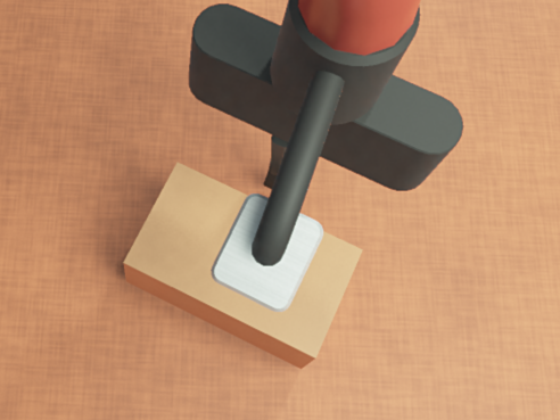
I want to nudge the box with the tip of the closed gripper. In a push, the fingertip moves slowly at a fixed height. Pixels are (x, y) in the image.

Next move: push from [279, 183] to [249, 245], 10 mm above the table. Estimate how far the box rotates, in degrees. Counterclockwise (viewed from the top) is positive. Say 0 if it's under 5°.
0
